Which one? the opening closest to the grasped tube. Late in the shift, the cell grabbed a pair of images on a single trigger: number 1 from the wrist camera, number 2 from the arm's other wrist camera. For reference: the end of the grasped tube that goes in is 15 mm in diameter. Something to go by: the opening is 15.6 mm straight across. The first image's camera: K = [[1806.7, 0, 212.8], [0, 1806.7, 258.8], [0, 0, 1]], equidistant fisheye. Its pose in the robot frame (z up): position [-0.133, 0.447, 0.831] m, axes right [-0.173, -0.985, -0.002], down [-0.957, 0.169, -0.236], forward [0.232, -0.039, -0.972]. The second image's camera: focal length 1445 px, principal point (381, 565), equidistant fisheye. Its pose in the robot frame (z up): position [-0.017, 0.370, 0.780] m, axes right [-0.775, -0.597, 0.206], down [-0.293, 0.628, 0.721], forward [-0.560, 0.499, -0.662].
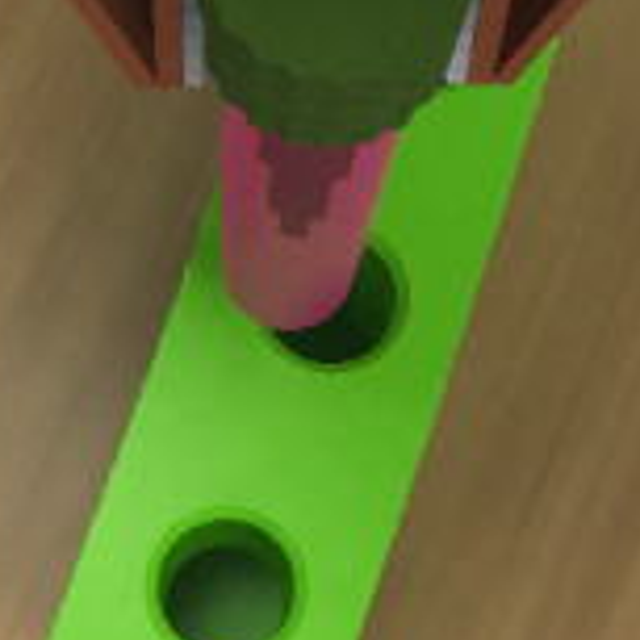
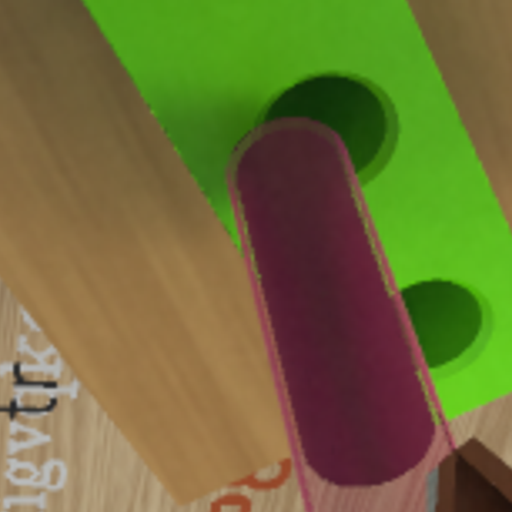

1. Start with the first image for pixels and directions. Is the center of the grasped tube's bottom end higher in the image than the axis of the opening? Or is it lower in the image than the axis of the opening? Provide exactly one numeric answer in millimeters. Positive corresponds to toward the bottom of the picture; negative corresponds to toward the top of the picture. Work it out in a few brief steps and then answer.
Tip at (287, 266), opening at (330, 295)
Gap along the axis ≈ 3.4 mm
Pushed straight in, it lands at (286, 273)
Its miss has a component of 21.5 px toward the top of the picture
Scale that way ≈ 8.5 px/mm
Offset = 21.5 / 8.5 = 2.5 mm
Answer: -2.5

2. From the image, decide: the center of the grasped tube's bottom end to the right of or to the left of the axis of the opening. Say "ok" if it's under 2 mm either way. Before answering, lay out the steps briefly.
Tip at (287, 266), opening at (330, 295)
Gap along the axis ≈ 3.4 mm
Pushed straight in, it lands at (286, 273)
Its miss has a component of 44.1 px left
Scale that way ≈ 8.71 px/mm
Offset = 44.1 / 8.71 = 5.1 mm
Answer: Left
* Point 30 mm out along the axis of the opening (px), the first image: (349, 229)
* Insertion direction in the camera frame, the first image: [0.00, 0.24, 0.97]
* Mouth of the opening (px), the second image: (325, 136)
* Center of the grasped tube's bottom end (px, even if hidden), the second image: (286, 166)
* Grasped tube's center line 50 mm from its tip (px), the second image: (369, 441)
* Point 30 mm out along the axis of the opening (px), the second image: (376, 276)
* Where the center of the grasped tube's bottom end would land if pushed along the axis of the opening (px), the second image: (282, 152)
